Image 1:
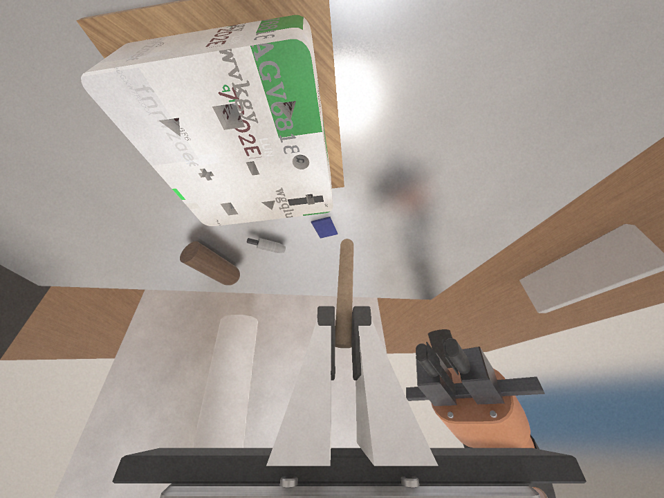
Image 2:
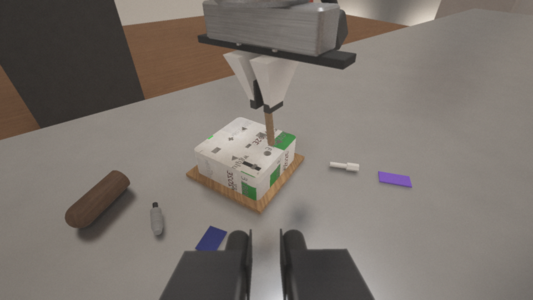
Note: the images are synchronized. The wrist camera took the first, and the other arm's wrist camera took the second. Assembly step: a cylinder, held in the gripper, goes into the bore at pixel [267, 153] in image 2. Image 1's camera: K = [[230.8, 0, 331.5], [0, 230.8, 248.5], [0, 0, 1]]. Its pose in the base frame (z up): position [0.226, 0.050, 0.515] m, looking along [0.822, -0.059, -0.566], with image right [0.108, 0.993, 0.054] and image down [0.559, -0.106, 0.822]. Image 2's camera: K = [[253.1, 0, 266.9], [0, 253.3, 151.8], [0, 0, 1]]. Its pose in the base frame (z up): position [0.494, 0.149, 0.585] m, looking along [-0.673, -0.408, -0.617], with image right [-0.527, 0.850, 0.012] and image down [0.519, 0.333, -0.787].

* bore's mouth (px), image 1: (300, 162)
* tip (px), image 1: (347, 240)
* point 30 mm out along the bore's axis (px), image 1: (299, 201)
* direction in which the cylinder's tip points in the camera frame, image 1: [0.07, -0.83, 0.56]
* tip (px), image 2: (271, 145)
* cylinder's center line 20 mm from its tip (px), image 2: (269, 126)
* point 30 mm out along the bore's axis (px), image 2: (267, 131)
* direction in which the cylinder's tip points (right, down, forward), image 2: [0.09, 0.83, 0.56]
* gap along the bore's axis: 0.0356 m
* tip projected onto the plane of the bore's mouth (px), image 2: (270, 172)
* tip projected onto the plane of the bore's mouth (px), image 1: (342, 194)
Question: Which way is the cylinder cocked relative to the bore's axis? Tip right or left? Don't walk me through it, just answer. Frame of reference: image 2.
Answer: right
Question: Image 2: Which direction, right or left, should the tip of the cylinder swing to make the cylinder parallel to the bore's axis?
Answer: left
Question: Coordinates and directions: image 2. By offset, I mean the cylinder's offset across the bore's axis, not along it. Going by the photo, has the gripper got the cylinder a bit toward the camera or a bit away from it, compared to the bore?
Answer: A bit toward the camera, 32.8 mm.
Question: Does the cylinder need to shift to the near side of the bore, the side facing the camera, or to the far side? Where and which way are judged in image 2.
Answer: far
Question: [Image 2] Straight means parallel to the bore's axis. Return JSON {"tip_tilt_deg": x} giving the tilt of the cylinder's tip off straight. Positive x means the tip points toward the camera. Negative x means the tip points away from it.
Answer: {"tip_tilt_deg": 4}
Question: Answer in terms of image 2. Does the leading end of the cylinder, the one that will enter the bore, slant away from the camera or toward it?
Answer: toward
